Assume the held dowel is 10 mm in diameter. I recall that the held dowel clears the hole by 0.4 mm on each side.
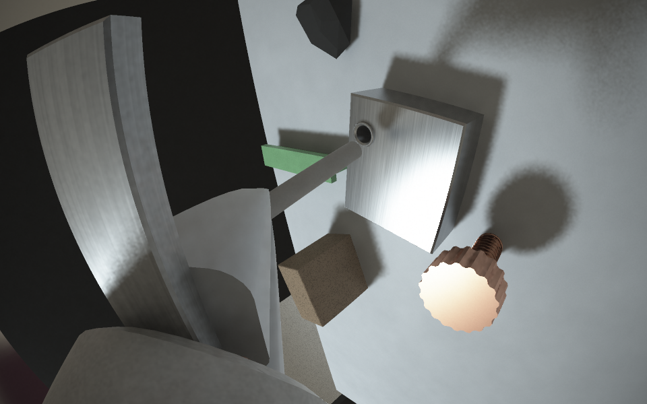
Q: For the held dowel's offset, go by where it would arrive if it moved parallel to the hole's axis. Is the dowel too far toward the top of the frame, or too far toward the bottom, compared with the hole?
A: Too far toward the bottom
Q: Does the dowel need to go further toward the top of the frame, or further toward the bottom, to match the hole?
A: Further toward the top
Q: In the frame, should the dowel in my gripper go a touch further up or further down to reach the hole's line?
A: up
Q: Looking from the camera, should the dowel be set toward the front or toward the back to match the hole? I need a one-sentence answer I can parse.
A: It should be set toward the back.
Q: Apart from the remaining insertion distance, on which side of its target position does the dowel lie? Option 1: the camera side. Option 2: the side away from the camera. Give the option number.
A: 1
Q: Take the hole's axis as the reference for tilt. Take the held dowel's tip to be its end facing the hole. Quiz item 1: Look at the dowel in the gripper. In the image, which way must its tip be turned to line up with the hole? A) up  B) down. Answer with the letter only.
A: B
